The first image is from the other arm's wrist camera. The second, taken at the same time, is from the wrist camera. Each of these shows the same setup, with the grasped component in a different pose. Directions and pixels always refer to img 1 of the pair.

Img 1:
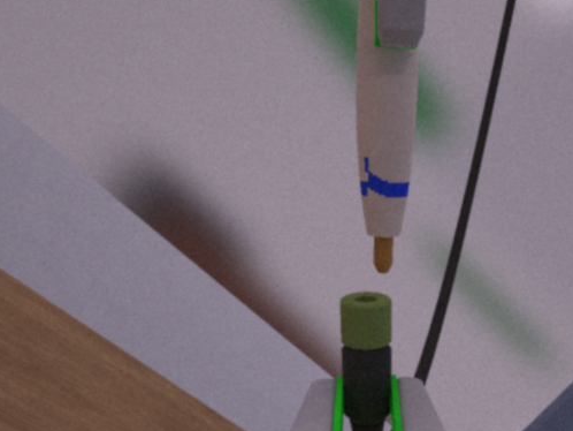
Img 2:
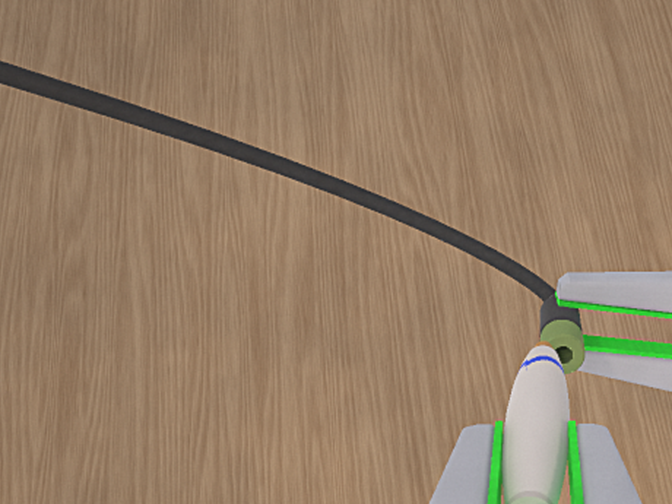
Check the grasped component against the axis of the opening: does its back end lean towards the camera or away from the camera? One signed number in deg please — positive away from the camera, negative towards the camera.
3
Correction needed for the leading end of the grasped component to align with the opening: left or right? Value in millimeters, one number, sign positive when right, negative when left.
-3.1
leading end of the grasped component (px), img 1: [382, 272]
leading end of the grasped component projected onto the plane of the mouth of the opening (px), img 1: [382, 291]

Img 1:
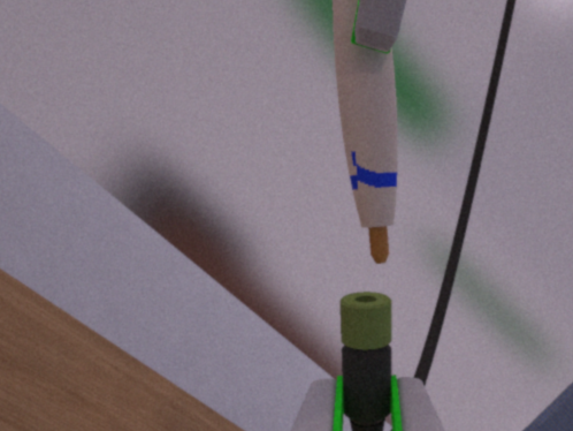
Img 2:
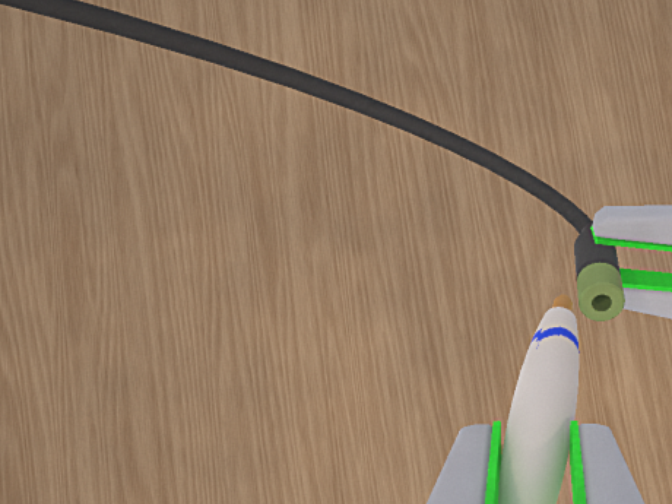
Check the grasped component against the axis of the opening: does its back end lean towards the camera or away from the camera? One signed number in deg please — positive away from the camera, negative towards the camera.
7
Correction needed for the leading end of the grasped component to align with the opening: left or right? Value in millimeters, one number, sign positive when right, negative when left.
-2.8
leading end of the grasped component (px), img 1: [380, 263]
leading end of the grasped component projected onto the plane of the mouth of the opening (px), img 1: [380, 285]

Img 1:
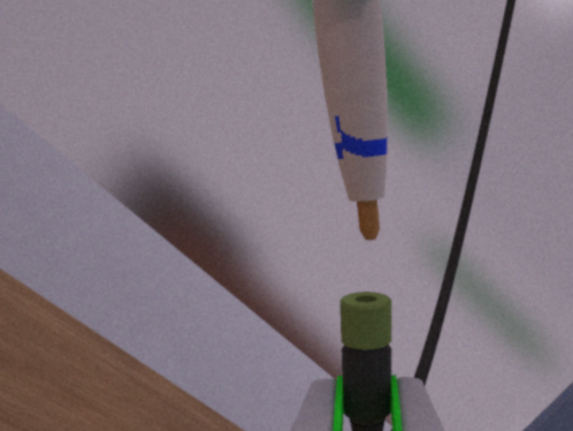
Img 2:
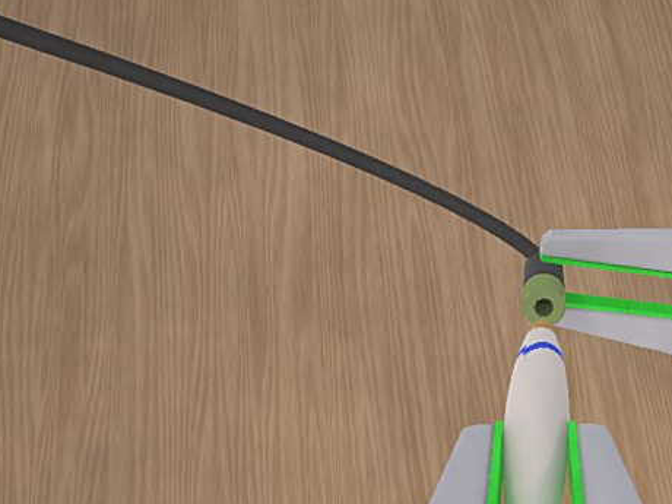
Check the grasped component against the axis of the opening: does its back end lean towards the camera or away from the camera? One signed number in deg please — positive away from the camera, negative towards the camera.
1
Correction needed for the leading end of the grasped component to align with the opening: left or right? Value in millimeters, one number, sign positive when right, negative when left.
-1.0
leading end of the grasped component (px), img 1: [370, 239]
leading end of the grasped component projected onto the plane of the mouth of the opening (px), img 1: [371, 297]
